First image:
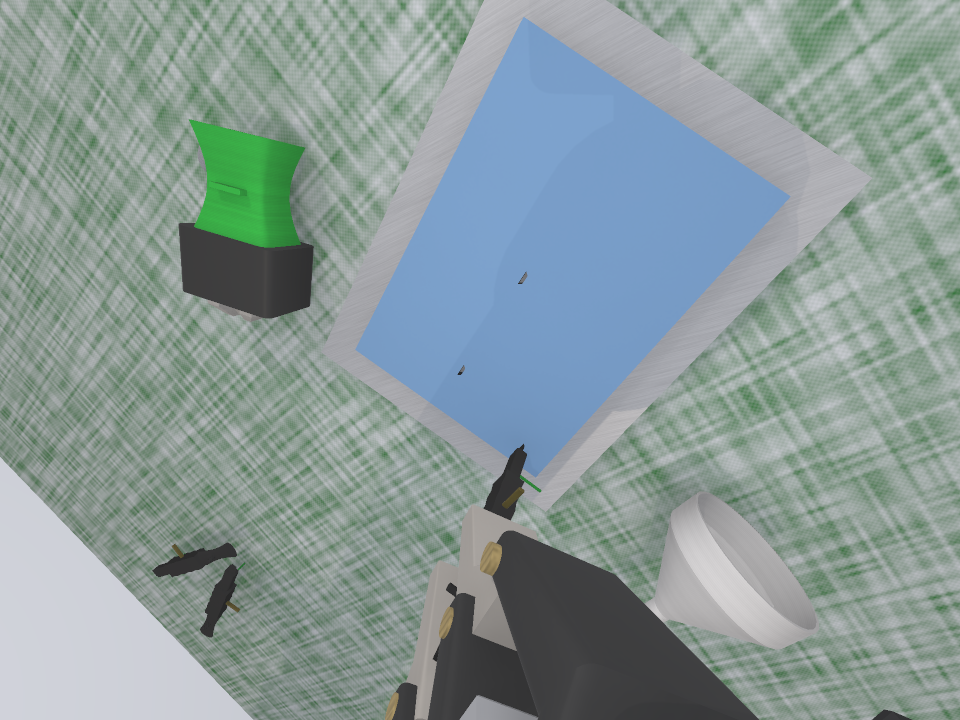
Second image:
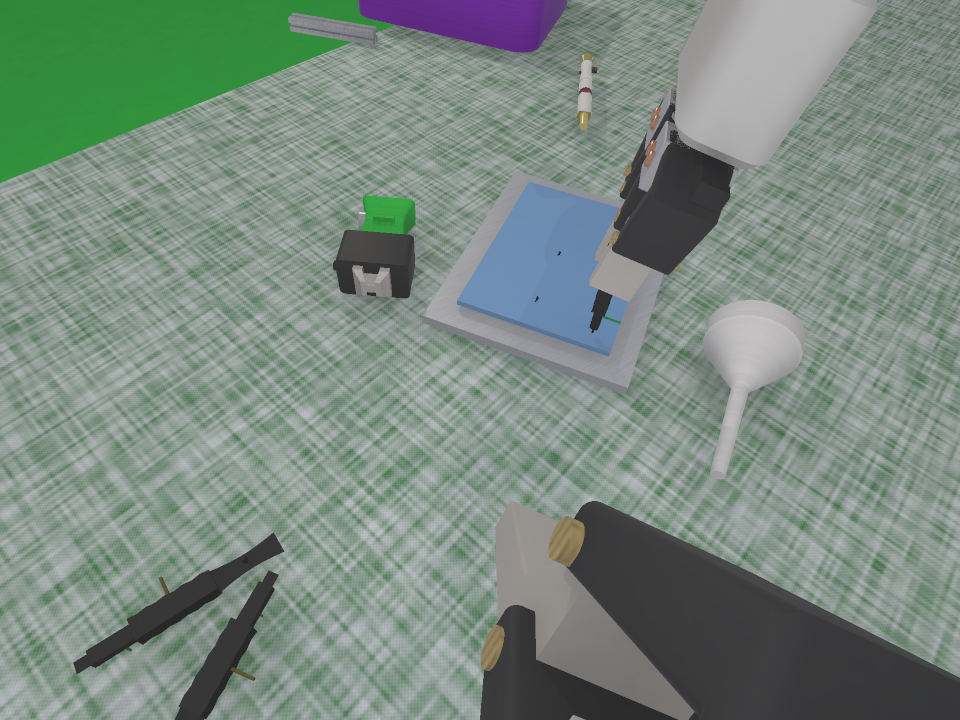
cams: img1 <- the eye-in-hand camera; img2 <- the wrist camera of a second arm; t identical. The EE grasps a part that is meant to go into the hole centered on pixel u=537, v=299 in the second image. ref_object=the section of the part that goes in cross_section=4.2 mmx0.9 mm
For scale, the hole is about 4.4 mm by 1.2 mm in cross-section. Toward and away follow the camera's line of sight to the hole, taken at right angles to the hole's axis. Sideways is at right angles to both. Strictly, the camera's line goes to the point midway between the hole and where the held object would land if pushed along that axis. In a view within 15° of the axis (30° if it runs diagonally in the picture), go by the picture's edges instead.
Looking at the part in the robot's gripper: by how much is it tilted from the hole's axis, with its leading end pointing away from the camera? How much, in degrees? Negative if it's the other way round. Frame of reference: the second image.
+6

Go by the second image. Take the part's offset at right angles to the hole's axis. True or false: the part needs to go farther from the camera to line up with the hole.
True

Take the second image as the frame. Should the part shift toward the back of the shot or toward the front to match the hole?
Toward the back

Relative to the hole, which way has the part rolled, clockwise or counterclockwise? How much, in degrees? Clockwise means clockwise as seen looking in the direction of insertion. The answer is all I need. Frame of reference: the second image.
Clockwise, 1 degree
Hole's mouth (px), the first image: [461, 370]
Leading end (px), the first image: [521, 447]
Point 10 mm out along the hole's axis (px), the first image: [452, 382]
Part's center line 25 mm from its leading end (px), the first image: [502, 499]
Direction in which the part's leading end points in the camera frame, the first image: [0.31, -0.40, 0.86]
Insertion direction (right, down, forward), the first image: [0.26, -0.32, 0.91]
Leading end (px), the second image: [593, 330]
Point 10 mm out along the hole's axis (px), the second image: [539, 285]
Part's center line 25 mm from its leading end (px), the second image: [603, 297]
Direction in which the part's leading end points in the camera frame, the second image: [-0.02, 0.53, 0.85]
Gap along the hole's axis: 2.1 mm
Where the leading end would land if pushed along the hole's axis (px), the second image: [592, 333]
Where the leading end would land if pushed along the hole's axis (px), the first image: [522, 444]

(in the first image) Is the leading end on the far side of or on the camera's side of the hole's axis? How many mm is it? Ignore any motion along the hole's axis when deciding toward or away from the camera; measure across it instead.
Far side, 14.1 mm
